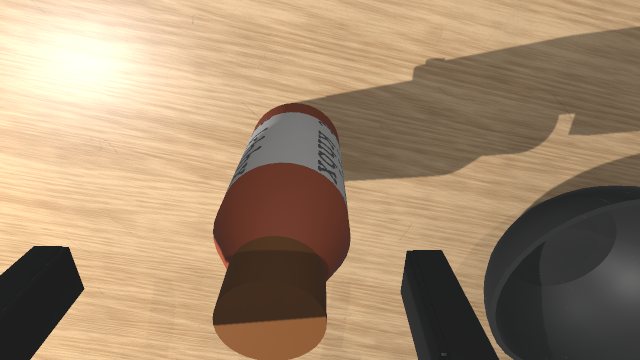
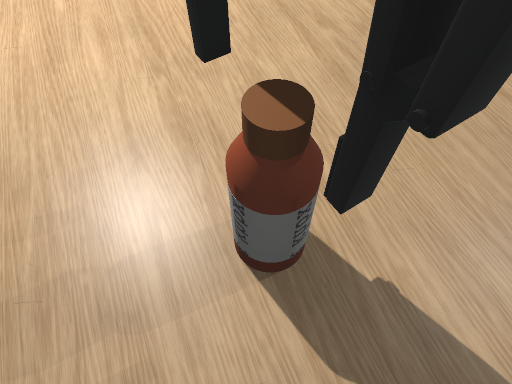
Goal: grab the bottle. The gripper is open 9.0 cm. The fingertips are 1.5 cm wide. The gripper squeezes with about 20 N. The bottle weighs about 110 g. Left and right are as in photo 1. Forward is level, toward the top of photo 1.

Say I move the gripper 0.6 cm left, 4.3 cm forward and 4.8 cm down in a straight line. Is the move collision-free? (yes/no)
yes
